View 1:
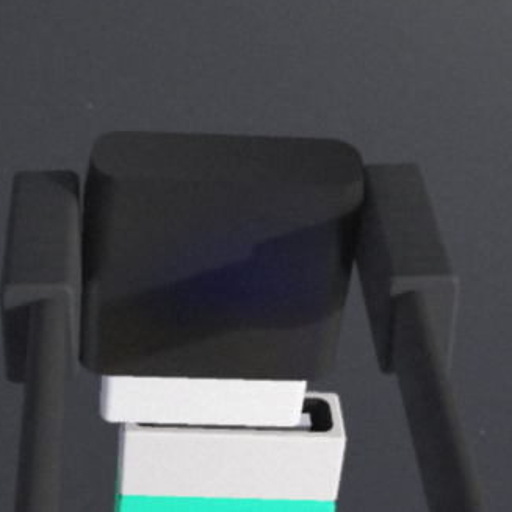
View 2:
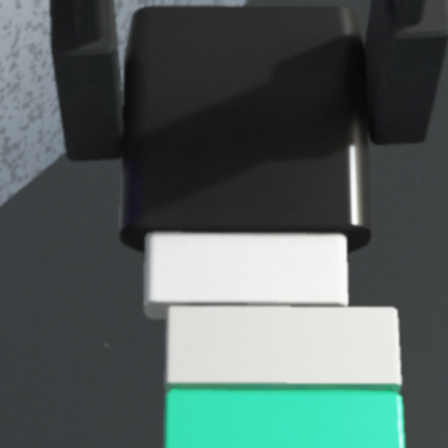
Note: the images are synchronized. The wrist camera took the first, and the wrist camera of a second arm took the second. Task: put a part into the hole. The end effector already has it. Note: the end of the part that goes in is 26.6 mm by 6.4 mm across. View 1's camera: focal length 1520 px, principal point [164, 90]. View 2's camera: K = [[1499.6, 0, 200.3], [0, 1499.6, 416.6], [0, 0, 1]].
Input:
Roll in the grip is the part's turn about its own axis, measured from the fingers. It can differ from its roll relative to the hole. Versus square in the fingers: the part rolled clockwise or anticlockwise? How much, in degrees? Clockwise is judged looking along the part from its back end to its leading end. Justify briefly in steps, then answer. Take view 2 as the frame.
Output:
Across its leading end, its midline runs from [144, 310] to [346, 312]
Square in the fingers, that would run from [144, 310] to [346, 312]
So it's rolled about 0°
So: 0 deg
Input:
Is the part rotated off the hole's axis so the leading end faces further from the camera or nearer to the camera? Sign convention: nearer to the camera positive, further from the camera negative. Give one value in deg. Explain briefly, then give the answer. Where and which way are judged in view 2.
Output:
Leading end at [245, 311]
30 mm back along its center line: [244, 108]
If it were straight, that would be at [244, 122]
The difference has a component of 15.4 px nearer to the camera
At about 4.3 px/mm, that's 15.4 / 4.3 = 3.6 mm
Its back end leans asin(3.6 / 30) = 7° that way, so its leading end points further from the camera
So: -7
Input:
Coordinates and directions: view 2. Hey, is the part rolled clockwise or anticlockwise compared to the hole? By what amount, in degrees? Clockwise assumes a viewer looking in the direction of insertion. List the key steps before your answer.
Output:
Across its leading end, its midline runs from [144, 310] to [346, 312]
Matched to the hole, that would run from [144, 311] to [346, 312]
So it's rolled about 0°
So: 0 deg
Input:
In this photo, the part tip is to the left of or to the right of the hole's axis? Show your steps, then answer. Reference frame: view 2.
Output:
Leading end at [245, 311], hole at [280, 323]
Gap along the axis ≈ 1.4 mm
Pushed straight in, it lands at [245, 320]
Its miss has a component of 34.6 px to the left
Scale that way ≈ 7.61 px/mm
Offset = 34.6 / 7.61 = 4.5 mm
So: left
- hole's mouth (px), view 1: [232, 412]
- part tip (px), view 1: [199, 406]
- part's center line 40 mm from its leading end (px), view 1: [225, 179]
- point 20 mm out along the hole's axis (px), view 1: [245, 294]
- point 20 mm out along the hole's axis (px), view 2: [277, 194]
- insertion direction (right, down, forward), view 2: [-0.01, 0.91, -0.41]
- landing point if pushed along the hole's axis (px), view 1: [199, 414]
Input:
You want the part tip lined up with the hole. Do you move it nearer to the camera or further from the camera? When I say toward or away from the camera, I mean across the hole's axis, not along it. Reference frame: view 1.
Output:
further
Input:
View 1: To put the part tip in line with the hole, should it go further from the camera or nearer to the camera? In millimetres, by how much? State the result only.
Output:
further, 1.2 mm
